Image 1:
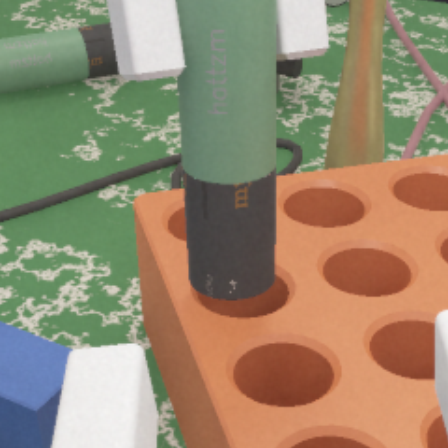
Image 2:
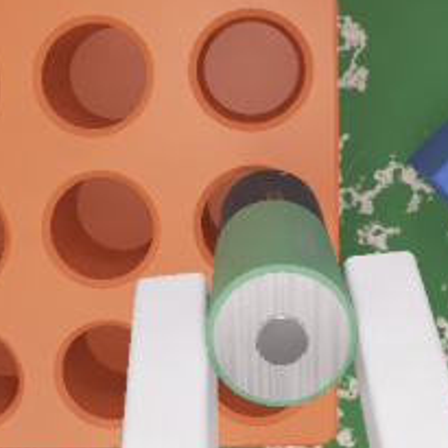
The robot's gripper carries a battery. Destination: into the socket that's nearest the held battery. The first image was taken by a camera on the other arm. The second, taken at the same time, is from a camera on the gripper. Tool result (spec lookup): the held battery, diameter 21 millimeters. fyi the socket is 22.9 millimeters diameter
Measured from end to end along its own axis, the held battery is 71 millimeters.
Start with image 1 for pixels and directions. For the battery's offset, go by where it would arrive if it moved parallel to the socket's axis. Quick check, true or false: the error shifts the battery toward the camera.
True

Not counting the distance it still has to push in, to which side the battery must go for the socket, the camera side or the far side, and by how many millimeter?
To the far side, 3.1 mm.

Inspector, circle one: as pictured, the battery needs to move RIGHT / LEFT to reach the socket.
Right

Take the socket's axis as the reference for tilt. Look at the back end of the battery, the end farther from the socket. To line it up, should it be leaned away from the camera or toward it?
Toward it
